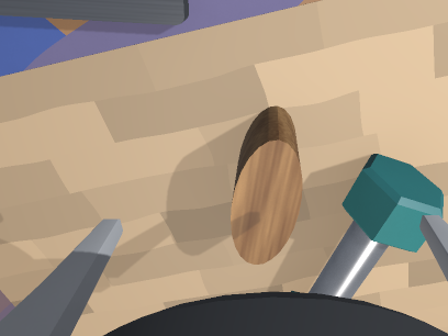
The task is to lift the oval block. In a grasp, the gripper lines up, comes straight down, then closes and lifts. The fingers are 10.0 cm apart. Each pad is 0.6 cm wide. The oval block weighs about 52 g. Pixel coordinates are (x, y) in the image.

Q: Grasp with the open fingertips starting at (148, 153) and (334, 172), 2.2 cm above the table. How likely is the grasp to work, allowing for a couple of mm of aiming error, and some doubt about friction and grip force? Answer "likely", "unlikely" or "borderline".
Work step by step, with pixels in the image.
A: Way in: clear.
The fingers overlap it by 1.6 cm from their tips.
Width at the pads: 3.2 cm
Once gripped, the pads press on it about 10° from head-on.
Weight: about 52 g
Center of mass: (265, 185), 1.5 cm horizontally from the middle of where it's gripped
The pads can hold that.
Answer: likely
